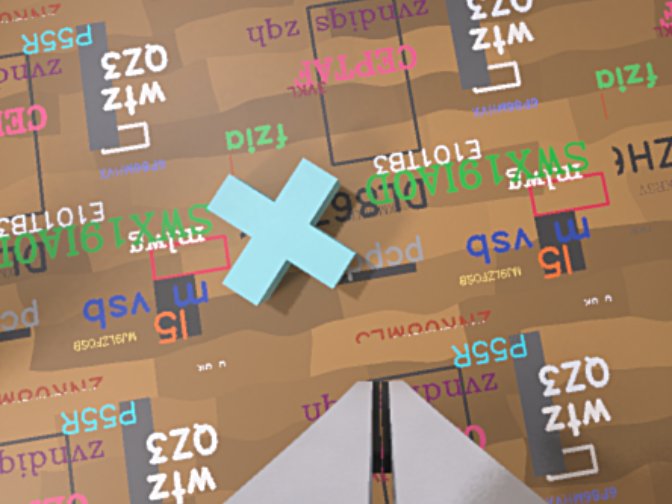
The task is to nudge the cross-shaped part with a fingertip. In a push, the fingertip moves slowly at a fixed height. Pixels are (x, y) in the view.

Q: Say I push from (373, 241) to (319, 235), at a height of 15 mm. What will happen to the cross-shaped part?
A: It slides, and turns clockwise by about 10° (seen from above).
